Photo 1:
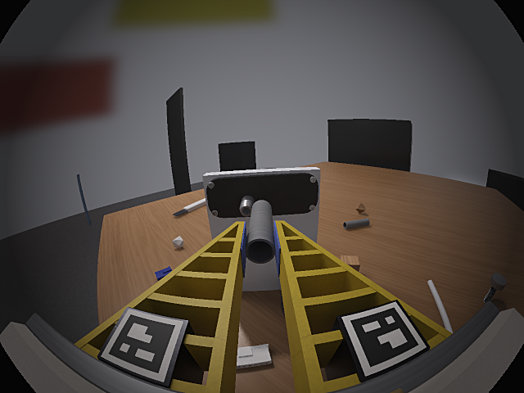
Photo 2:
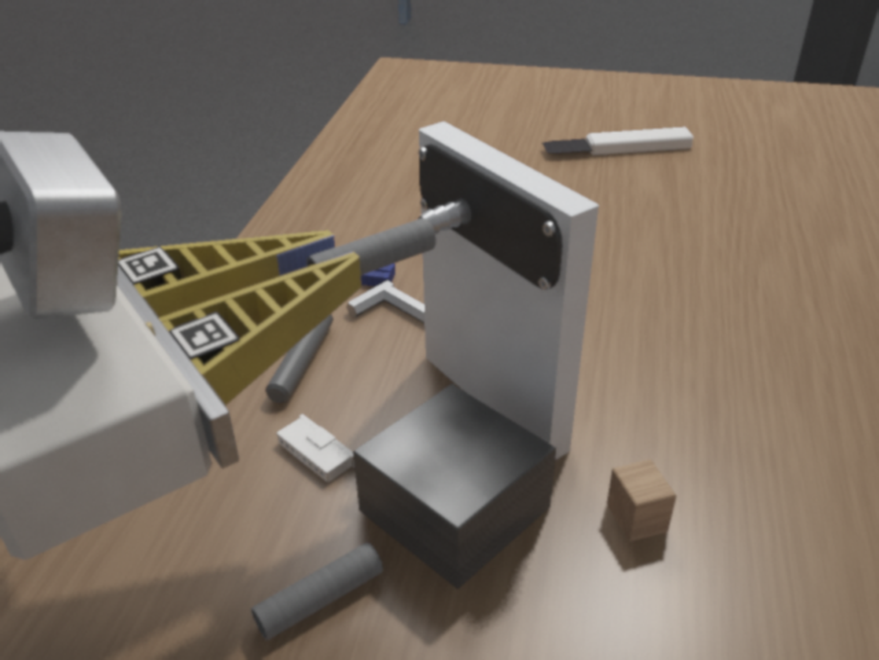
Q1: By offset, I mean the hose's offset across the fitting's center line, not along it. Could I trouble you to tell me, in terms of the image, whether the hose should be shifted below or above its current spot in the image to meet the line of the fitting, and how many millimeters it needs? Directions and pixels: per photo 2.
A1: Above, 3.6 mm

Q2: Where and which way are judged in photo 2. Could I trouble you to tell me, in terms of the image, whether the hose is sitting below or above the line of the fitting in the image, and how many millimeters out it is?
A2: Below, 3.6 mm

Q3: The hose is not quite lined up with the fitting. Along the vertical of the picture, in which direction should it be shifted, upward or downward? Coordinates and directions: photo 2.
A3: Upward

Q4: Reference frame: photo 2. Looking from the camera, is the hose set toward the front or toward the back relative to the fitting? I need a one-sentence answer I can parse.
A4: It is set toward the front.

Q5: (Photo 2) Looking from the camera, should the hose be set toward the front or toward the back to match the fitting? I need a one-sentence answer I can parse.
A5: It should be set toward the back.

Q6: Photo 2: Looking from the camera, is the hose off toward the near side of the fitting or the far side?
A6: Near side
